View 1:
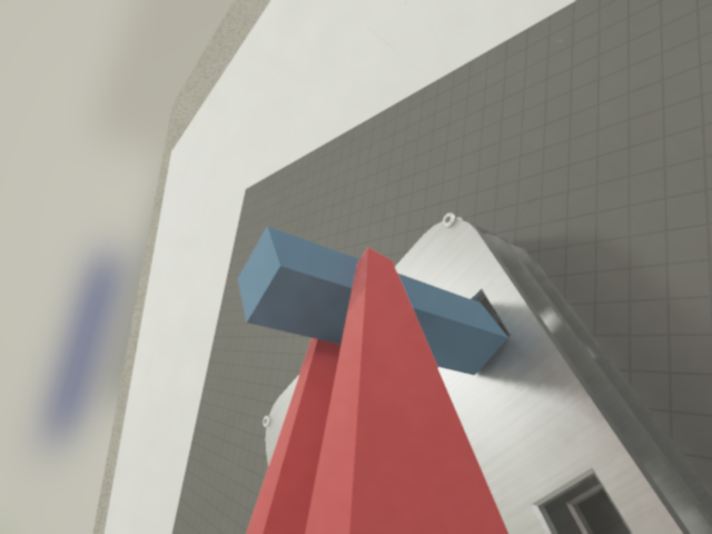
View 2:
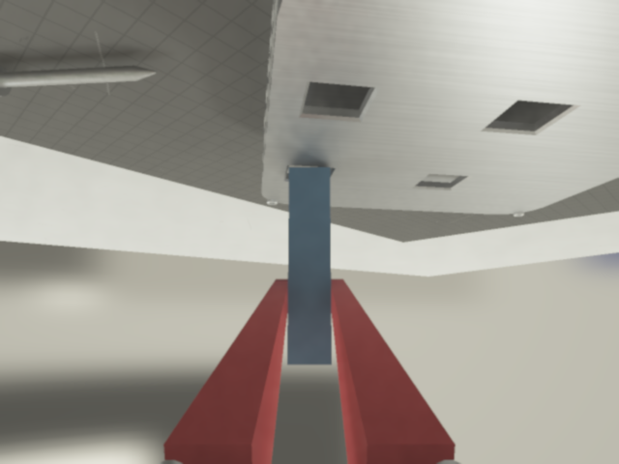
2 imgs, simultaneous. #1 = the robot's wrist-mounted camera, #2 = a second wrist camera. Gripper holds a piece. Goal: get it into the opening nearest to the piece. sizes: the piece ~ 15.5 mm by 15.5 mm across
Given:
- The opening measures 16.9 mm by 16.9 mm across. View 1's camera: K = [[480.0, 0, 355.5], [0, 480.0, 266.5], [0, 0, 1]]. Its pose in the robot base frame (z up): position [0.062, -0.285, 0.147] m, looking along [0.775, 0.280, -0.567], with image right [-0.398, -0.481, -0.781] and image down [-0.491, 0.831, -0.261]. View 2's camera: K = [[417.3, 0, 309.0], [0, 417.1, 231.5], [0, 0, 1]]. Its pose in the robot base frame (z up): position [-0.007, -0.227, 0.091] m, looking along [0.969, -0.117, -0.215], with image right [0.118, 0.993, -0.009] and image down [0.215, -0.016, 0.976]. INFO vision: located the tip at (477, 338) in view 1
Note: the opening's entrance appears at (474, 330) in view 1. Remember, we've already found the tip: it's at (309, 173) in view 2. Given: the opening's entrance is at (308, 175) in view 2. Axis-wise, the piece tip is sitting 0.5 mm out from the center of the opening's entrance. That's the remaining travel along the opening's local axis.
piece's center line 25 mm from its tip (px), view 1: (415, 319)
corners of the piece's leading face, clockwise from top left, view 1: (480, 302), (508, 337), (474, 375), (449, 339)
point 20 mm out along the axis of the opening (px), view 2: (307, 223)
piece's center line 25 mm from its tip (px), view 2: (309, 236)
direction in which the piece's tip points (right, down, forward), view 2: [0.00, -0.98, 0.18]
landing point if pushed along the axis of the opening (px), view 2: (309, 172)
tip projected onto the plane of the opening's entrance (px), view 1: (478, 338)

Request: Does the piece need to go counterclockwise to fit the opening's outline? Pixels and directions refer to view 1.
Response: No

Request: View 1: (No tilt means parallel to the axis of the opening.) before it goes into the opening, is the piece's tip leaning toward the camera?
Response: yes

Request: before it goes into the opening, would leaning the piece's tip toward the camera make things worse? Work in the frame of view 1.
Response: yes

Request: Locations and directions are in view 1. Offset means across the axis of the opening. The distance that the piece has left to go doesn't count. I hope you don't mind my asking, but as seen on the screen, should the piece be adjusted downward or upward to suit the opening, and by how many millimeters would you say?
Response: Upward, 2.0 mm

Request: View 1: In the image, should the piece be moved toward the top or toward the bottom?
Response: Top

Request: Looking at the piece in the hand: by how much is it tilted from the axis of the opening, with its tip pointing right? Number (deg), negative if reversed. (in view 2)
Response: -1
